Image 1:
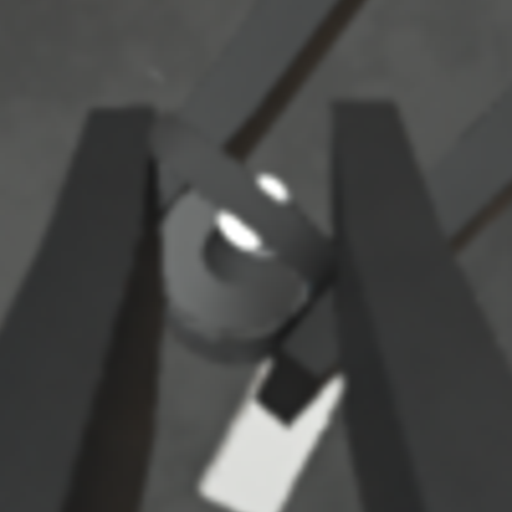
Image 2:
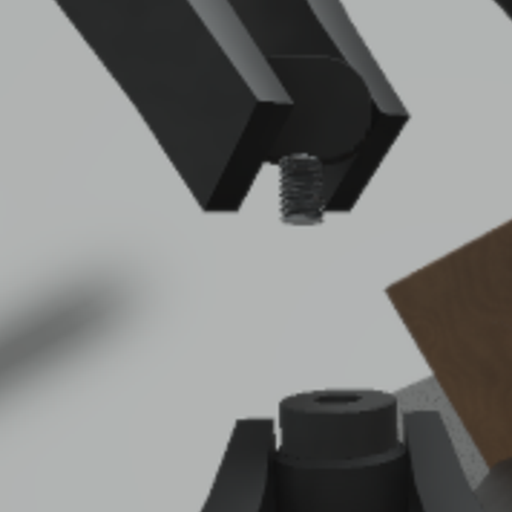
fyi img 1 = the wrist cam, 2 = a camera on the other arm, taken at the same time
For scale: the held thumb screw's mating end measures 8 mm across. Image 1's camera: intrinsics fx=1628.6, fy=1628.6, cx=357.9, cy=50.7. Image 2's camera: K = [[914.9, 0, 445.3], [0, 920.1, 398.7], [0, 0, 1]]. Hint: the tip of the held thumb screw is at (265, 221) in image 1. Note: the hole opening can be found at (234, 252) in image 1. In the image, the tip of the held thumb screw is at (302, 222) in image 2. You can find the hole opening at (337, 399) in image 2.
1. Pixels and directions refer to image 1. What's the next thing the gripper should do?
Swing the held thumb screw's back end 6 degrees right and 6 degrees up in the image, pivoting on its leading end. Move the held thumb screw 4 mm left and 3 mm up in the image. Then slide it straight in.

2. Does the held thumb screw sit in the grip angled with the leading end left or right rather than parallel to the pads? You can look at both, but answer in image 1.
Right
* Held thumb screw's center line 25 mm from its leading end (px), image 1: (237, 194)
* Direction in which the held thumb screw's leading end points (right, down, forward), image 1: [0.05, 0.21, 0.98]
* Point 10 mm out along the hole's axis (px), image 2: (335, 344)
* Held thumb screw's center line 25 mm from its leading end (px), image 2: (299, 75)
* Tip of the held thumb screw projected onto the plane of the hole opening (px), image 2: (311, 400)
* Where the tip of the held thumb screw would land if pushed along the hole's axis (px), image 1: (264, 271)

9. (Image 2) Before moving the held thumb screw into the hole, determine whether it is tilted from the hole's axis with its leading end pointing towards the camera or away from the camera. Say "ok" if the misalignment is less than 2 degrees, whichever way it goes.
Towards
